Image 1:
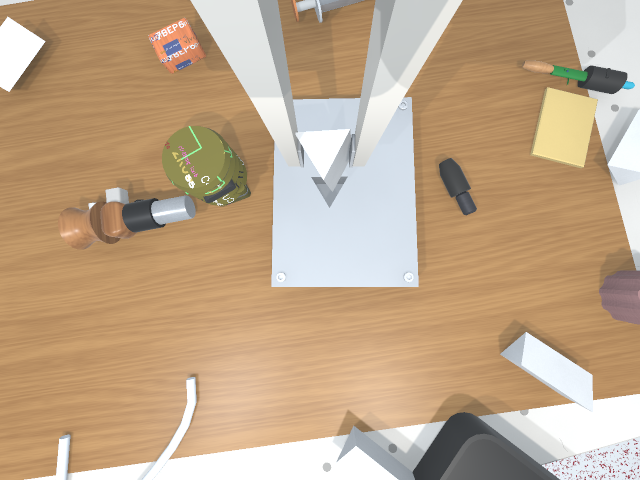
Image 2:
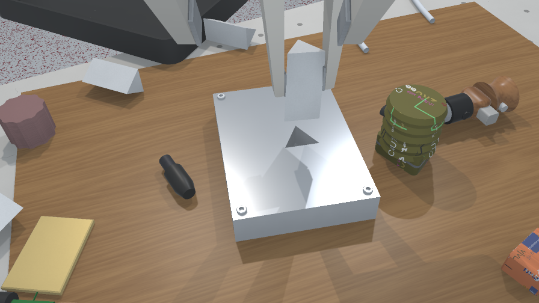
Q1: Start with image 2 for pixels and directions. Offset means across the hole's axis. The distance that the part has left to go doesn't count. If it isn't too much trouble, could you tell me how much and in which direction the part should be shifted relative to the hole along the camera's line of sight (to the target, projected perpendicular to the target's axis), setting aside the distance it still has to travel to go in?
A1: 3.7 mm away from the camera
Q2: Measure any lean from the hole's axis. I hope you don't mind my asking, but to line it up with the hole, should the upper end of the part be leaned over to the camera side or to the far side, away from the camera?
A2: Camera side
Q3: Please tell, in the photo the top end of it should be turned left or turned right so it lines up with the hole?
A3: left
